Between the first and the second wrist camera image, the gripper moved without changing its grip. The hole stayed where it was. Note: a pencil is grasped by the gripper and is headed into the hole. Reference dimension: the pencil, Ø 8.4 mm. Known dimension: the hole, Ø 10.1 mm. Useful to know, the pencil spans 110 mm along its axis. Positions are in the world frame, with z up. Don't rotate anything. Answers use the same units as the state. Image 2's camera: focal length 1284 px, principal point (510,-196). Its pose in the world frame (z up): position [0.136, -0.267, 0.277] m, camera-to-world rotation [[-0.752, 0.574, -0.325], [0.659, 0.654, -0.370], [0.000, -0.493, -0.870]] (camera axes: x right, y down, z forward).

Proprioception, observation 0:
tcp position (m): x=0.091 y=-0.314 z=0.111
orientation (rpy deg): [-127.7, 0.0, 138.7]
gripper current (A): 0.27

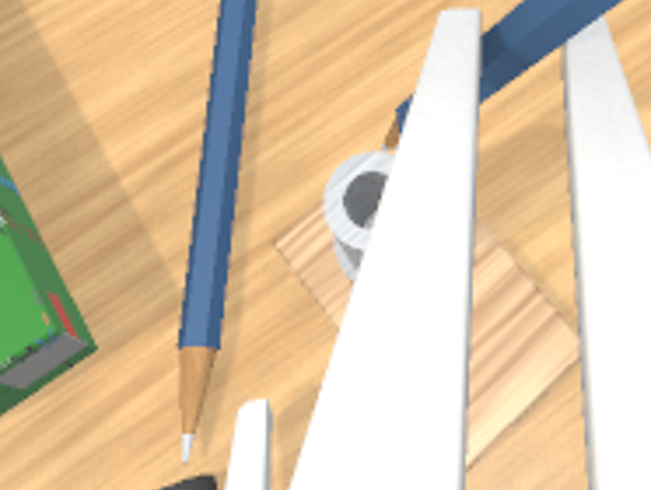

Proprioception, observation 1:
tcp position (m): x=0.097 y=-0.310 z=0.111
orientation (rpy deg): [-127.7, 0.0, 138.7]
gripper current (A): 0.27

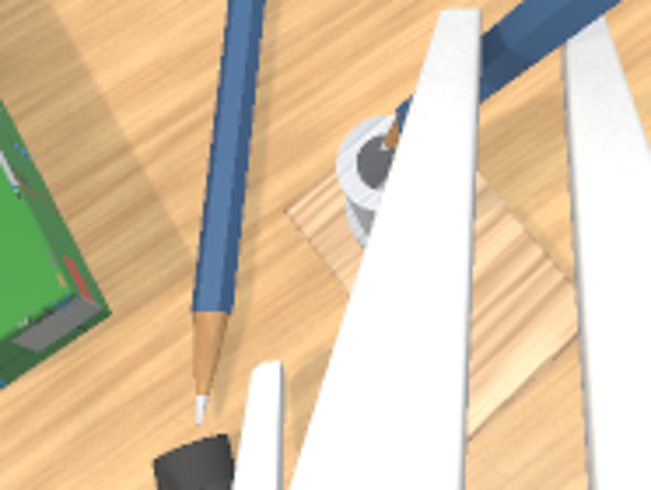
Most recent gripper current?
0.27 A
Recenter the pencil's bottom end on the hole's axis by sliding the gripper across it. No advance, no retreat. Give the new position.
x=0.097 y=-0.310 z=0.111
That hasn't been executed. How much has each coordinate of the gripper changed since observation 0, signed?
x=0.006 y=0.004 z=0.000
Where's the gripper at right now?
x=0.097 y=-0.310 z=0.111
